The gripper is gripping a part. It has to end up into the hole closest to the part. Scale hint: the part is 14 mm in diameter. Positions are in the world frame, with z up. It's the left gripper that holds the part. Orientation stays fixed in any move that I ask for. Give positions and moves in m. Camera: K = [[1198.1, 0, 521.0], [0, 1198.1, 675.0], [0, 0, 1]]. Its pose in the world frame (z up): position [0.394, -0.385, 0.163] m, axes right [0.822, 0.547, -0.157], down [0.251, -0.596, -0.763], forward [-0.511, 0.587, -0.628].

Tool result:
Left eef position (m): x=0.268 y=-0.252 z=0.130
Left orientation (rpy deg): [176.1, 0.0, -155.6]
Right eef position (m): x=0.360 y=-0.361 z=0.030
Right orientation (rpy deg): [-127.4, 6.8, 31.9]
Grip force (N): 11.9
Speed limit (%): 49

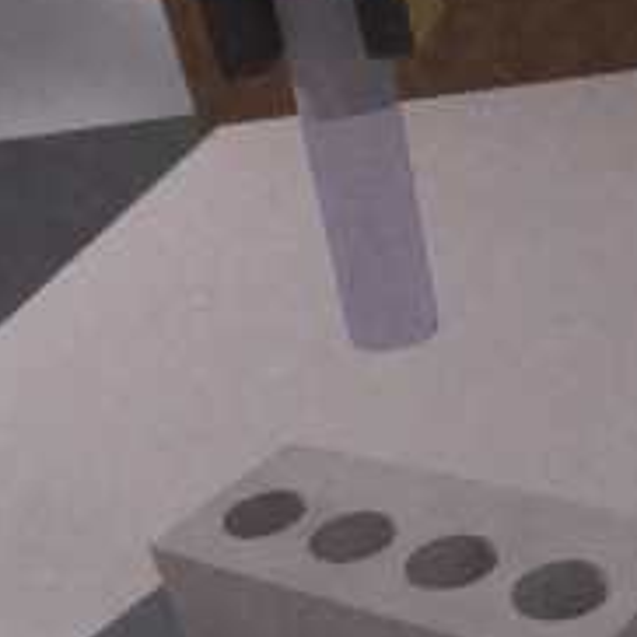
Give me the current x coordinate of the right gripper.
0.360 m

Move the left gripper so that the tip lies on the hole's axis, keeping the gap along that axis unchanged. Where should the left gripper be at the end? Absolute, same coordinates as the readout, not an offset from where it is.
x=0.268 y=-0.252 z=0.130
